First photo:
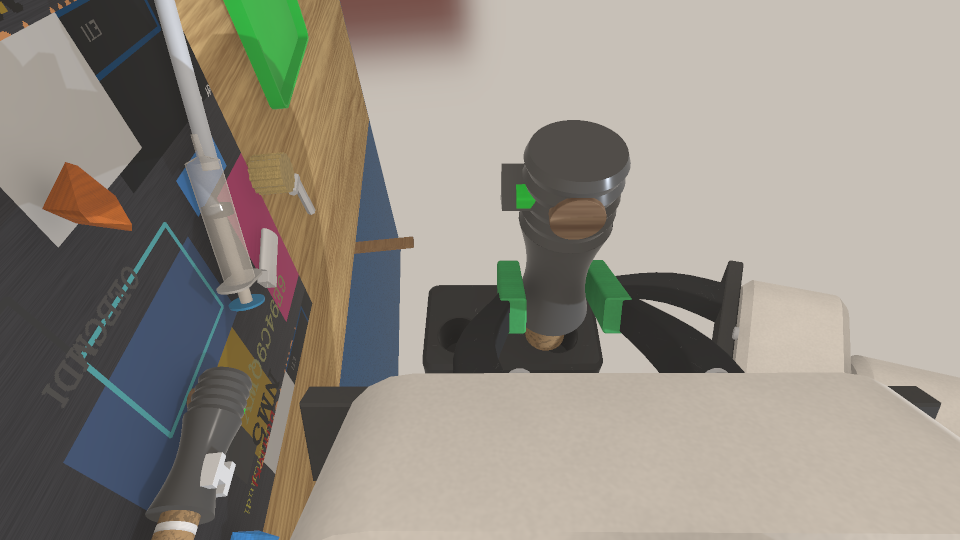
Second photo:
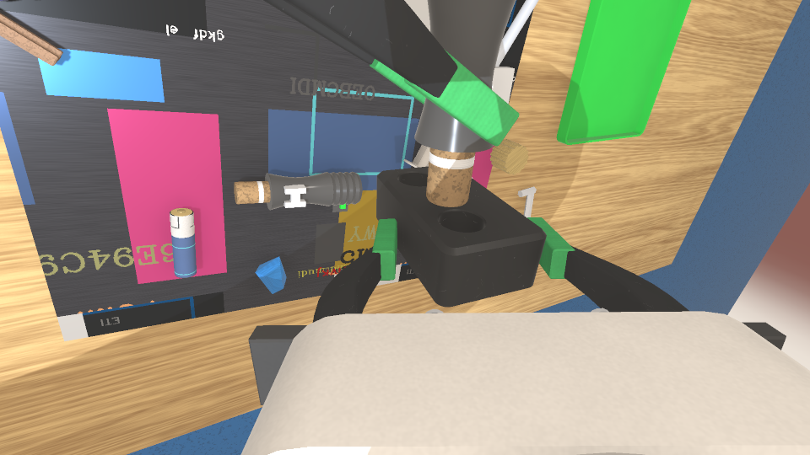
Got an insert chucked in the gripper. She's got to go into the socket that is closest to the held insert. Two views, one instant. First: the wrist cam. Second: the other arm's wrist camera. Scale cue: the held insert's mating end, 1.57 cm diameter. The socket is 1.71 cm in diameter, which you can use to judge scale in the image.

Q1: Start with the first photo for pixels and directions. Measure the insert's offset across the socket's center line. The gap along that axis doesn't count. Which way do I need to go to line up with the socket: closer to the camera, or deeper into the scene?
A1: Deeper into the scene.

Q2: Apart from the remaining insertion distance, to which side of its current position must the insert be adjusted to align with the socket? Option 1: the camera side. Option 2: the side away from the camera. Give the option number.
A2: 2
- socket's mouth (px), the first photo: (556, 334)
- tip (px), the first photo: (544, 334)
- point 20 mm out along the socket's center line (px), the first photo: (562, 308)
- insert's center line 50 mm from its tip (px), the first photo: (558, 255)
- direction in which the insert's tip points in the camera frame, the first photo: [0.02, 0.61, 0.79]
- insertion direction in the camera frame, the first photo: [0.02, 0.61, 0.79]
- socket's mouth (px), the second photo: (461, 220)
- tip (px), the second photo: (446, 198)
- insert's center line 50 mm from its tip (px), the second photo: (464, 50)
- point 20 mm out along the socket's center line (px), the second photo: (469, 169)
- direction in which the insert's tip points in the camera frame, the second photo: [-0.05, 0.87, 0.49]
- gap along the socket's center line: 6.7 mm
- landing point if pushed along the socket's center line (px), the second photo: (445, 214)
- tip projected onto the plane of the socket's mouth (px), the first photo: (542, 342)

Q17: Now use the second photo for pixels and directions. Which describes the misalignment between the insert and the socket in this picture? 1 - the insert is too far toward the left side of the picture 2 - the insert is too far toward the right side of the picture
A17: 1

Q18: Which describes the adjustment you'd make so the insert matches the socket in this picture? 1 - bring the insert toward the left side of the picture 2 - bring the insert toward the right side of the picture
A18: 2
